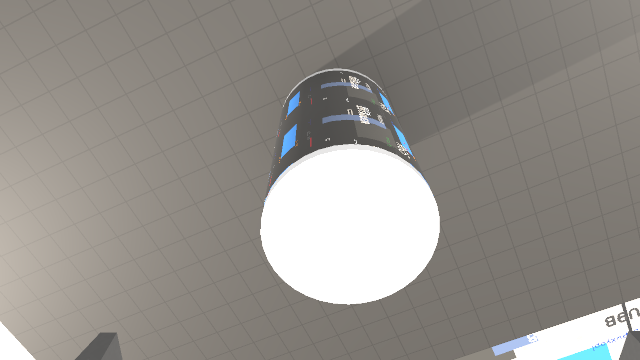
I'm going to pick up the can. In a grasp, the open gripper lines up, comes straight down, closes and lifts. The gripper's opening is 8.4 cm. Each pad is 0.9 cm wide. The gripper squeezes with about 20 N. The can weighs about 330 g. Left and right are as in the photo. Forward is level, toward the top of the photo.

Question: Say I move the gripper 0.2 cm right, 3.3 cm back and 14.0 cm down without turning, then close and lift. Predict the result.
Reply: It's held firmly, and lifts cleanly.

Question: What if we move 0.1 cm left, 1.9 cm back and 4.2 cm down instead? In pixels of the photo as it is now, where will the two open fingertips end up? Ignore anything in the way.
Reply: (187, 287) and (511, 287)

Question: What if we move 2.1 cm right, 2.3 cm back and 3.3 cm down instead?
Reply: (267, 325) and (607, 324)
